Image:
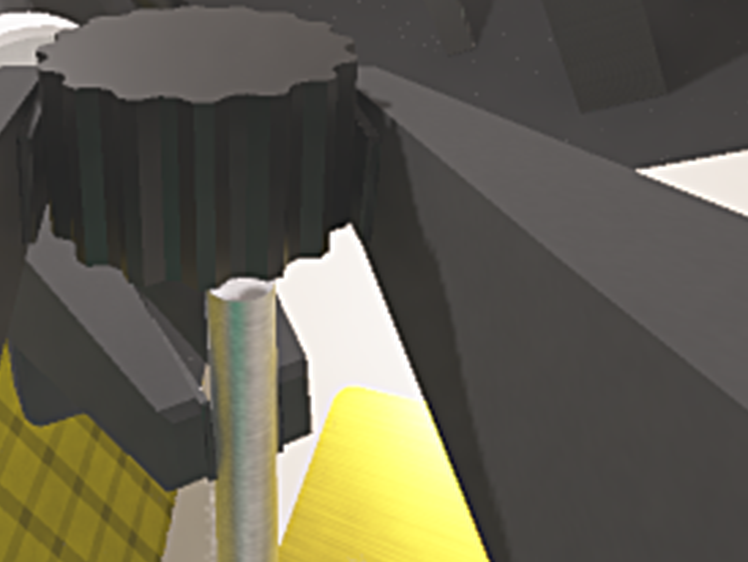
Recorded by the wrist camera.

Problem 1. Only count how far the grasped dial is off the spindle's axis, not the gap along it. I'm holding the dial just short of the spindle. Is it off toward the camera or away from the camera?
It's off toward the camera.

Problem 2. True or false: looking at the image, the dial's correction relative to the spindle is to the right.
True

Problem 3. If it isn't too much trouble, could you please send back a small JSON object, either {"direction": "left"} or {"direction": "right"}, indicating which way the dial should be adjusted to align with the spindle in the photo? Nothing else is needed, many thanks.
{"direction": "right"}
